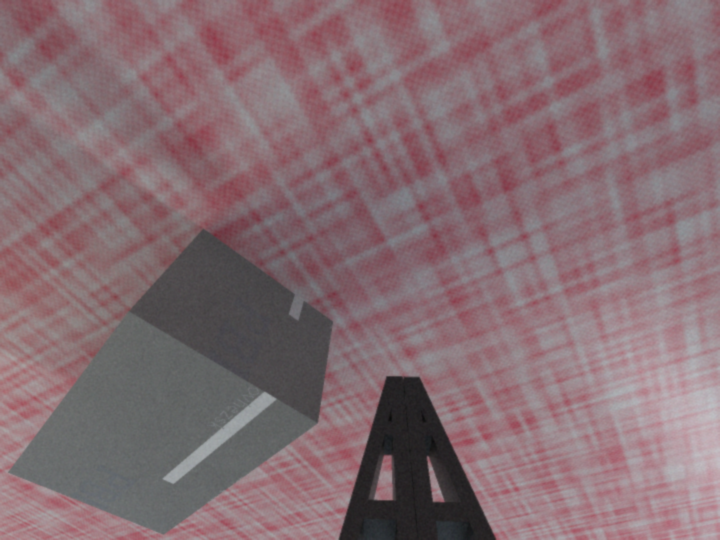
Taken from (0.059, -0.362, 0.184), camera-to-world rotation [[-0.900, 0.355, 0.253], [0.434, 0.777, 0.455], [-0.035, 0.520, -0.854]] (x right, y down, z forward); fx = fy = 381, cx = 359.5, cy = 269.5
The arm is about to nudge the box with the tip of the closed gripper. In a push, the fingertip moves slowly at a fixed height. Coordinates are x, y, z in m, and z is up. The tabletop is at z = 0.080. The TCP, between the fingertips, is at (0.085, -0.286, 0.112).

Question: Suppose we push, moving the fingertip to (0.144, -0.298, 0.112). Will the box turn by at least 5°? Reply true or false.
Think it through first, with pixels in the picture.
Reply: The push goes from (402, 384) to (204, 414).
In the picture, it goes mostly left.
The center of mass is at (182, 391). Projected to the push's height, it's at (166, 420).
The push's line passes through the center of mass.
Pushing left, through the center of mass, slides it with almost no turn.
Answer: false
